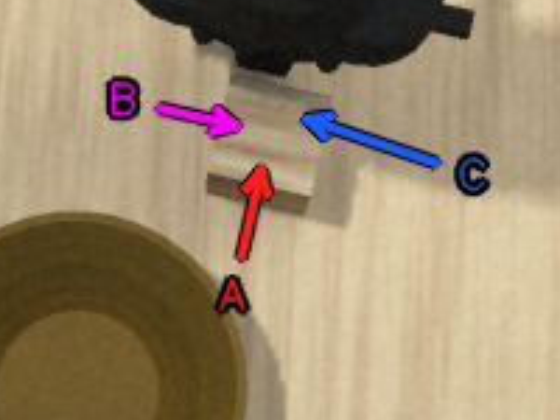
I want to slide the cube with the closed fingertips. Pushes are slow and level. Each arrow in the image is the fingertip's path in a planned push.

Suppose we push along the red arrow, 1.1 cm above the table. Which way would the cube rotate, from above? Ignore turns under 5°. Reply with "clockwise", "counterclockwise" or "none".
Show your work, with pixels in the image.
The push goes from (241, 256) to (261, 170).
In the image, it goes mostly up.
The center of mass is at (267, 146). Projected to the push's height, it's at (266, 150).
The push's line passes through the center of mass.
Pushing up, through the center of mass, slides it with almost no turn.
Answer: none
